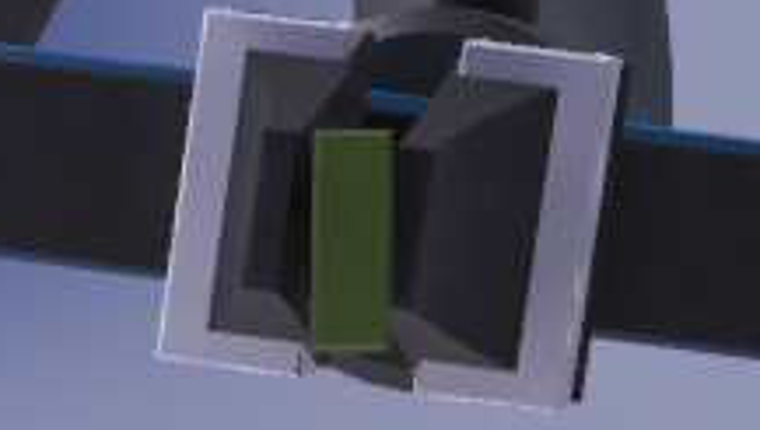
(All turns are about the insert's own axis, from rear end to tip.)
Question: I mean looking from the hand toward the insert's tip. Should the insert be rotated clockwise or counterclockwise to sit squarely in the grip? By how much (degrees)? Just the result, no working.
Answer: 8 deg counterclockwise
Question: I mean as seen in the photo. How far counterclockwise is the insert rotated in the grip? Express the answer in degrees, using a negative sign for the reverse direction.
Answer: 8
